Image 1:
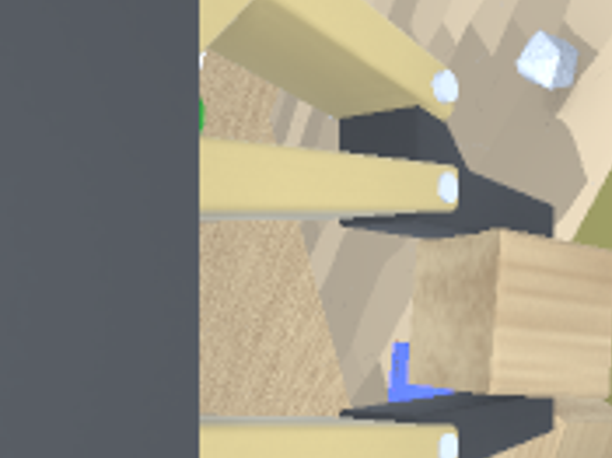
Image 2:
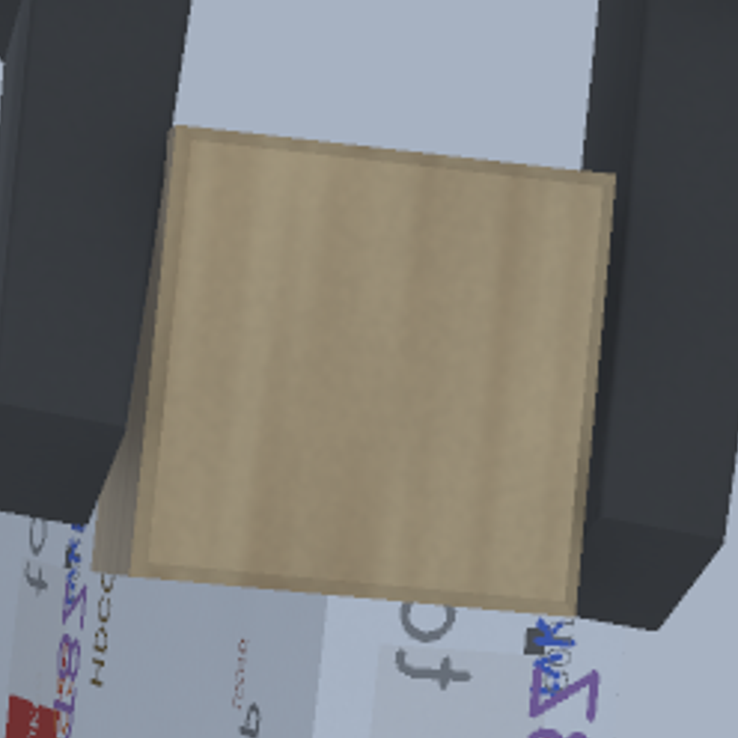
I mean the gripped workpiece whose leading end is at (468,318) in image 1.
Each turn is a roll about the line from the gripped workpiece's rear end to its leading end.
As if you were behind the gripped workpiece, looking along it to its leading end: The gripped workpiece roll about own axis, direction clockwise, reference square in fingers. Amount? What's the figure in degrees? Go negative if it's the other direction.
+5.0

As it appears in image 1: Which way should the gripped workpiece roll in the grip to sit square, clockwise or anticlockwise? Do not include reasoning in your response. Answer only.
anticlockwise
